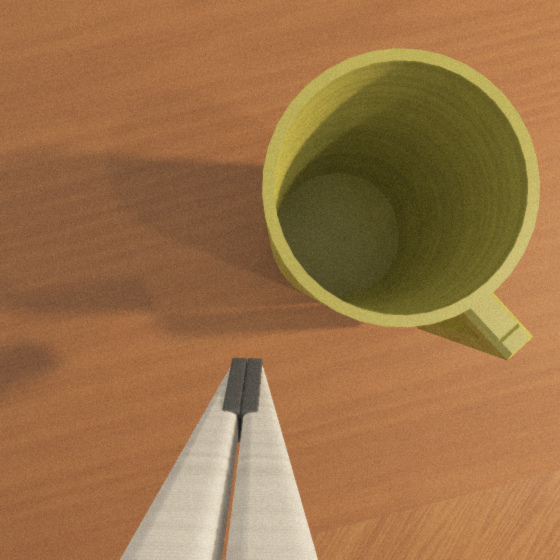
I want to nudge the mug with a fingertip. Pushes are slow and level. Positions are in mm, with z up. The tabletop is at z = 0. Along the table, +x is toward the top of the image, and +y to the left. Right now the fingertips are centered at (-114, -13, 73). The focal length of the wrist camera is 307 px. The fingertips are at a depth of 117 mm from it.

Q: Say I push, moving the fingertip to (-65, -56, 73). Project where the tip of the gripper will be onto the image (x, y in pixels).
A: (359, 245)

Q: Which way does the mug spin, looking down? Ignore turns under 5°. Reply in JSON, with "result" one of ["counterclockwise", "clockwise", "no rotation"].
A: {"result": "no rotation"}
